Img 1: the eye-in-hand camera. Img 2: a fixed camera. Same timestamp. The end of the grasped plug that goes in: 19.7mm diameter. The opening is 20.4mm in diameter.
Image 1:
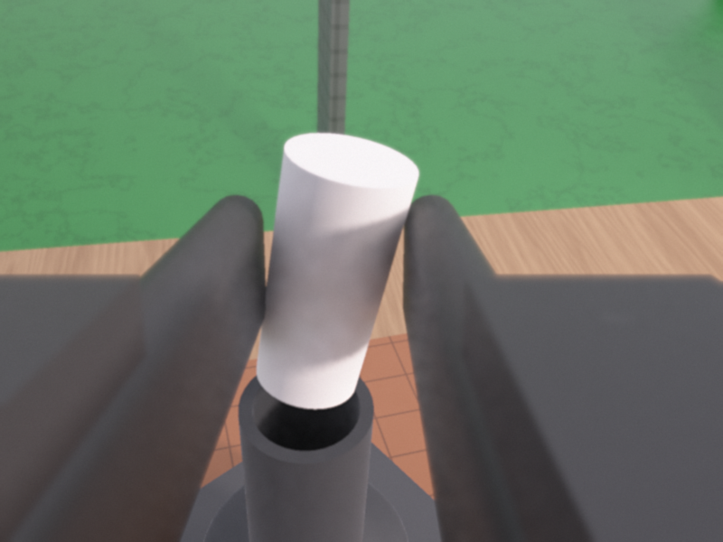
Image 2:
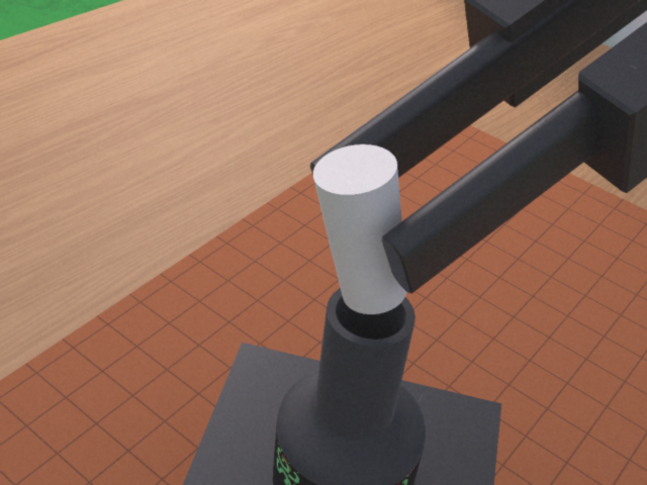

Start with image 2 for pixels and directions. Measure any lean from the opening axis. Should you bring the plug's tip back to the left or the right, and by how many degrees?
The left, 14°
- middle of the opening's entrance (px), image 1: (306, 406)
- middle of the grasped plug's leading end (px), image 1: (306, 375)
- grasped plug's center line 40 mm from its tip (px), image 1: (349, 171)
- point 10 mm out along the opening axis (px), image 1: (306, 370)
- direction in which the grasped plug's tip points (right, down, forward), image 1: [-0.20, 0.86, 0.47]
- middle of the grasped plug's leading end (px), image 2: (374, 291)
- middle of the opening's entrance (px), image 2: (370, 312)
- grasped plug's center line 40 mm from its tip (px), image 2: (355, 175)
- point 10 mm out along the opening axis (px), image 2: (375, 287)
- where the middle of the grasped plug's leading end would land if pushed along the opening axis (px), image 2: (370, 312)
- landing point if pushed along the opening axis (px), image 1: (306, 406)
